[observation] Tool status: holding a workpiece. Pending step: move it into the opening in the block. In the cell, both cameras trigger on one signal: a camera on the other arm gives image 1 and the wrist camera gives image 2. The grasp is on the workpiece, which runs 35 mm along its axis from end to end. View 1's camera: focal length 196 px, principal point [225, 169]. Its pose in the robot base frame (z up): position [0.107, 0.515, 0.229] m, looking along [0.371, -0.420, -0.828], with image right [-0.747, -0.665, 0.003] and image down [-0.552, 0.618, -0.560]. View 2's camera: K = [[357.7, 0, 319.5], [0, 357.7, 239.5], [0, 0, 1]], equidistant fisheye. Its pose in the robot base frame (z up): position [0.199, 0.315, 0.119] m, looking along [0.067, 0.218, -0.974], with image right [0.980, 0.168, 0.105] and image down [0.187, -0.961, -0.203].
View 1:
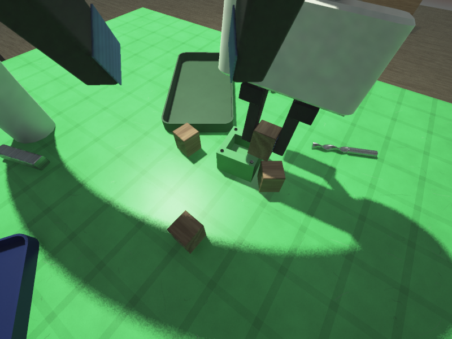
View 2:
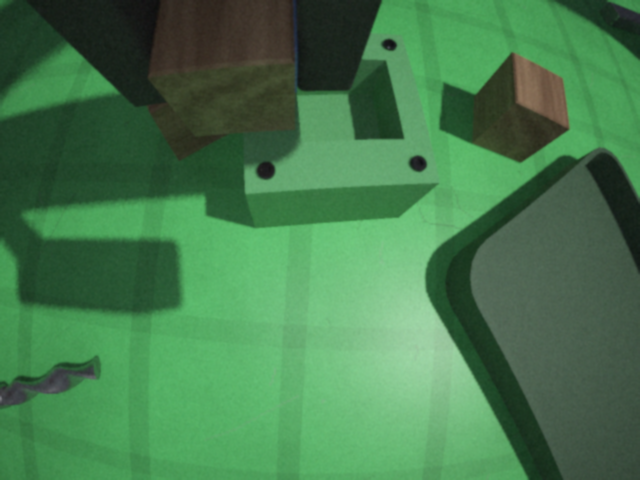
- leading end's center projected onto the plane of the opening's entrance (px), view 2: [245, 94]
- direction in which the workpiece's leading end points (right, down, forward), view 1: [-0.12, 0.65, 0.75]
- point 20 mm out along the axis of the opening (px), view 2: [362, 50]
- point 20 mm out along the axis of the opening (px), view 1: [241, 133]
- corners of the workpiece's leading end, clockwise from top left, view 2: [203, 55], [289, 48], [292, 128], [198, 134]
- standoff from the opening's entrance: 2.7 mm
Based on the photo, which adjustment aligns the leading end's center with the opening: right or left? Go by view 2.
right
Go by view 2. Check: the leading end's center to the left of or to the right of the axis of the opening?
left
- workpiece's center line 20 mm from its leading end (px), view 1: [265, 139]
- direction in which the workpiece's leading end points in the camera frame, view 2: [-0.07, 0.04, 1.00]
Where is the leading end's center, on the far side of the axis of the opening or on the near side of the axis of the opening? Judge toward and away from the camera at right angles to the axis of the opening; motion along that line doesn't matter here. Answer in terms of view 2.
near side
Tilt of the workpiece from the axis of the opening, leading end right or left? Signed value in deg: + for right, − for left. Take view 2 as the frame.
+2
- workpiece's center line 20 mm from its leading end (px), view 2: [233, 50]
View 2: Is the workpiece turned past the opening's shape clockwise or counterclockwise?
clockwise
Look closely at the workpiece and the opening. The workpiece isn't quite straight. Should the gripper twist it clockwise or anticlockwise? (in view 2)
anticlockwise
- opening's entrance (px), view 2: [347, 96]
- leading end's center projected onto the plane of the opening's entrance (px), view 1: [260, 152]
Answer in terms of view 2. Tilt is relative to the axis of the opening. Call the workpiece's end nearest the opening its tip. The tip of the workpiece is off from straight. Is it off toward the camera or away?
away
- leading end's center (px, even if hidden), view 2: [244, 88]
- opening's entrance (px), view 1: [240, 144]
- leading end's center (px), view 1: [260, 151]
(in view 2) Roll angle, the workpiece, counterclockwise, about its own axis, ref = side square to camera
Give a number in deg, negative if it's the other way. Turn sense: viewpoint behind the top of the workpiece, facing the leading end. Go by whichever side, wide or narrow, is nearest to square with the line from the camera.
-15
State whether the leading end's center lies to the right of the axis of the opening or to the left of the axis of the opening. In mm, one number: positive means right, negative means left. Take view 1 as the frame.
+26.7
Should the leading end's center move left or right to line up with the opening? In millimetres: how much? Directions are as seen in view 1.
26.7 mm left
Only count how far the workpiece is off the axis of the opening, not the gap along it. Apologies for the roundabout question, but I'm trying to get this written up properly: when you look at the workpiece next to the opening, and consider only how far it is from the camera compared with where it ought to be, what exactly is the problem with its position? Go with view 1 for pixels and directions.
It's too close to the camera
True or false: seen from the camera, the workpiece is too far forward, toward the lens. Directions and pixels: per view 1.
True
